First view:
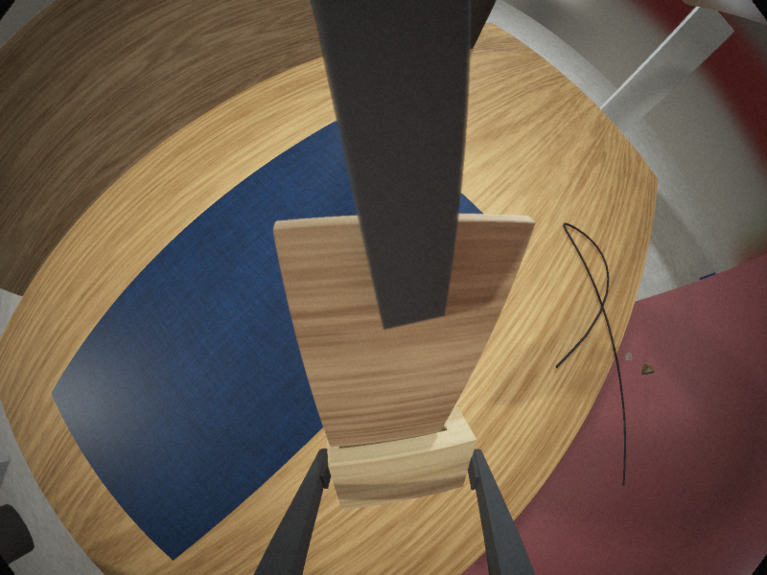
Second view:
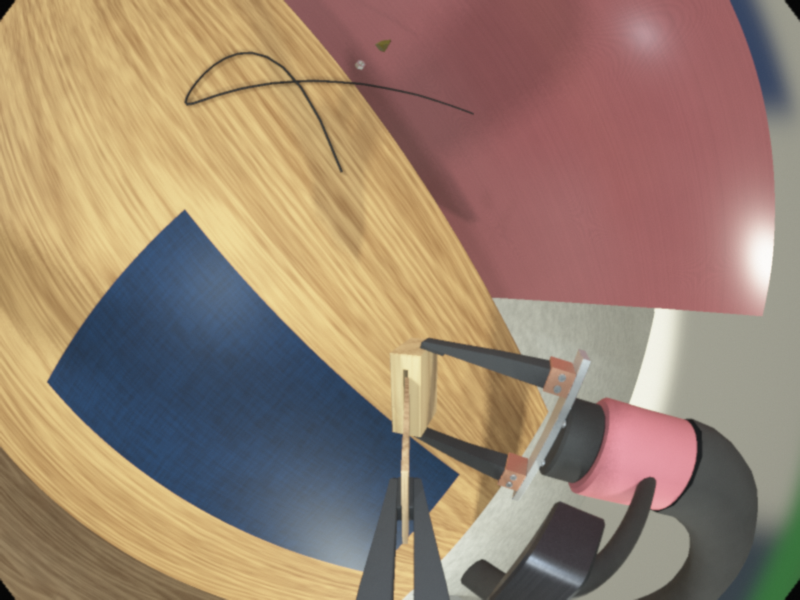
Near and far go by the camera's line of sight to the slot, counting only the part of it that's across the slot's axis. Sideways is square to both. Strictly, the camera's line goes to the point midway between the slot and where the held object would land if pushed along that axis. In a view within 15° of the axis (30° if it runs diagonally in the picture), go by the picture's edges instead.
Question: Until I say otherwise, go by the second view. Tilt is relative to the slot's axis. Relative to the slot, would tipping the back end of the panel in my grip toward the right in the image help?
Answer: No
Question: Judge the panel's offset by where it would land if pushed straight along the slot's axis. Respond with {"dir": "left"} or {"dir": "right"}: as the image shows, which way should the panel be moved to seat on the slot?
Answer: {"dir": "left"}
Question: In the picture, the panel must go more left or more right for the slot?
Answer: More left
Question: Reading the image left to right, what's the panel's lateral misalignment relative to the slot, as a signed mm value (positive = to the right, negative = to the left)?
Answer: +4 mm
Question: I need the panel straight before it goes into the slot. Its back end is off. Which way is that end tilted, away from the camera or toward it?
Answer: Toward the camera.
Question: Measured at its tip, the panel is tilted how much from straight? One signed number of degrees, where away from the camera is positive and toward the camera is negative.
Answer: +13°
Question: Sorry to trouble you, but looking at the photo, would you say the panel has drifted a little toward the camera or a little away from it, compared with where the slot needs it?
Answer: away
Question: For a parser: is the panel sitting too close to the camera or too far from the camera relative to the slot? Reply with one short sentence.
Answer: It is too far from the camera.
